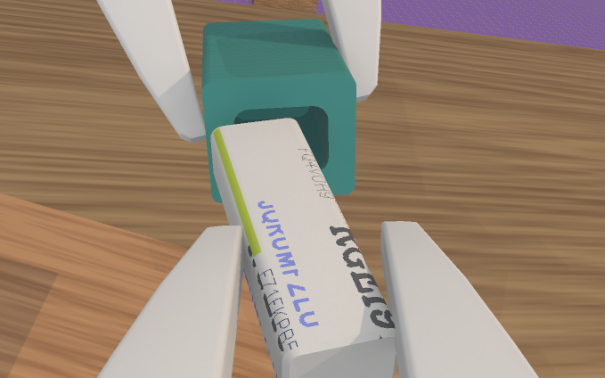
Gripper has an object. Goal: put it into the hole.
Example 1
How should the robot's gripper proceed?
Tilt the object's rear end 7.4° left and 12.0° towards the camera, pivoting on its leading end. Move the object 5.8 mm right and 0.7 mm away from the camera. Then slide it straight in.

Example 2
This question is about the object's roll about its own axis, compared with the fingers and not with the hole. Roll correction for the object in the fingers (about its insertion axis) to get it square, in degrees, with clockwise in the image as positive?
-2.6°

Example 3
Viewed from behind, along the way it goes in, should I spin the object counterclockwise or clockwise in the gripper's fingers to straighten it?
counterclockwise

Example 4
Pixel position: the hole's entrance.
(282, 142)

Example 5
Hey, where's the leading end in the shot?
(255, 147)

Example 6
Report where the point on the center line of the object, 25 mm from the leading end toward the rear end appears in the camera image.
(284, 222)

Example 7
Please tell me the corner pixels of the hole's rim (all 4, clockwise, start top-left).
(232, 110), (328, 105), (328, 171), (237, 177)

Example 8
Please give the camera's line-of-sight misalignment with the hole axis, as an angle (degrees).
22.9

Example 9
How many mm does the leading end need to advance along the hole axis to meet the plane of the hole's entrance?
2.3 mm

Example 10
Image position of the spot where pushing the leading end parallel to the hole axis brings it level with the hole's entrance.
(254, 143)
